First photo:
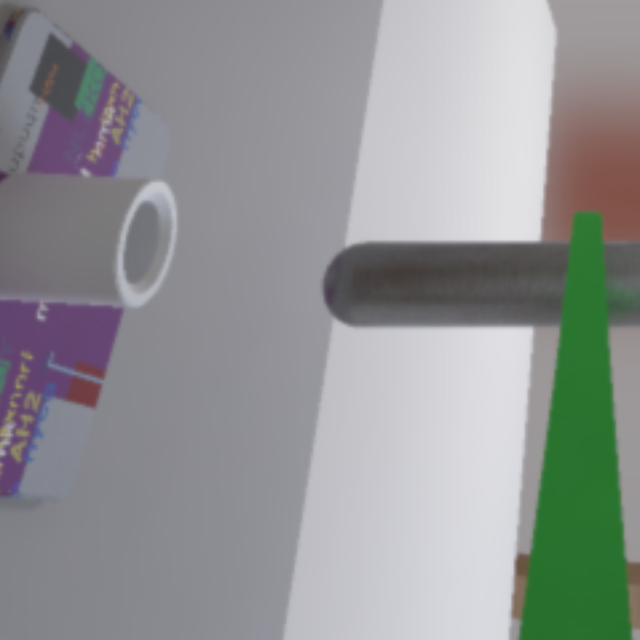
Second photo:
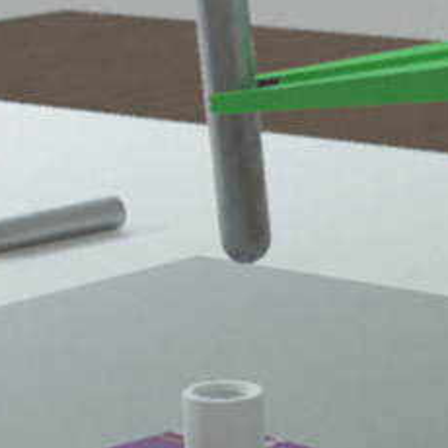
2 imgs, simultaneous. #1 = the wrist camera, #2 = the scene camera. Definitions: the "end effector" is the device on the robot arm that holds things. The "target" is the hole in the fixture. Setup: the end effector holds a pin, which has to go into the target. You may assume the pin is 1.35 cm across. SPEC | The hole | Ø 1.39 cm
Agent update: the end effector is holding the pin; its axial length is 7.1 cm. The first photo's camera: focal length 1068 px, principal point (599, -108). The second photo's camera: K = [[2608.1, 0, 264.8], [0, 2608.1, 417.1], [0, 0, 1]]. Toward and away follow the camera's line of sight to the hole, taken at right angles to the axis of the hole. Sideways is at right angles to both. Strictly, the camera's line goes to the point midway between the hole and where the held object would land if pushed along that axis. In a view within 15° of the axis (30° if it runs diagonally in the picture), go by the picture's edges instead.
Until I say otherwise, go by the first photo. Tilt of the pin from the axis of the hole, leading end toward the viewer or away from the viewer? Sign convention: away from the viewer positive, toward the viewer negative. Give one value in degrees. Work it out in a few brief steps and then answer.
If it were straight, the pin would be seen about 73° from end-on
It's seen about 76° from end-on
Its rear end leans 76 - 73 = 3° away from the viewer, so its leading end points toward the viewer
Answer: -3

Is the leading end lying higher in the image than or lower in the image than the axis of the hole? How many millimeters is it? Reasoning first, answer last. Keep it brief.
Leading end at (324, 284), hole at (148, 242)
Gap along the axis ≈ 33.7 mm
Pushed straight in, it lands at (128, 273)
Its miss has a component of 32.6 px toward the bottom of the picture
Scale that way ≈ 6.29 px/mm
Offset = 32.6 / 6.29 = 5.2 mm
Answer: Lower, 5.2 mm

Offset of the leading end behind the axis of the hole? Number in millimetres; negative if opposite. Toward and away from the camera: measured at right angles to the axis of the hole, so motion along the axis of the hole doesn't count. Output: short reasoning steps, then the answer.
The first photo: leading end at (324, 284), hole at (148, 242)
The second photo: leading end at (248, 262), hole at (223, 390)
Let g be the gap along the axis, d the offset away from the first photo's camera, and s the offset downward in the first photo
s ≈ 5.2 mm
In the first photo it looks 28.0 mm out along the axis: 0.9 g + 0.43 d - 0.01 s = 28.0
In the second photo it looks 7.4 mm across the axis (right is positive): -0.81 d + 0.59 s = 7.4
Solving: g = 33.7 mm, d = -5.3 mm
Answer: -5.3

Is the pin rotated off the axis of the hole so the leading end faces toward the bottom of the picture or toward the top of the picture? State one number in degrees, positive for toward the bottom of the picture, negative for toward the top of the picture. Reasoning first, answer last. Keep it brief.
Leading end at (324, 284)
50 mm back along its center line: (627, 284)
If it were straight, that would be at (627, 301)
The difference has a component of 17.4 px toward the top of the picture
At about 6.55 px/mm, that's 17.4 / 6.55 = 2.7 mm
Its rear end leans asin(2.7 / 50) = 3° that way, so its leading end points toward the bottom of the picture
Answer: 3
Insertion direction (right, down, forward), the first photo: [-1.00, -0.03, 0.08]
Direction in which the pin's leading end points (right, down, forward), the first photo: [-1.00, 0.00, 0.01]
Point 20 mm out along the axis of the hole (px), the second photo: (221, 316)
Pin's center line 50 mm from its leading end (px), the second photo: (228, 71)
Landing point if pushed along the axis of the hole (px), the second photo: (251, 388)
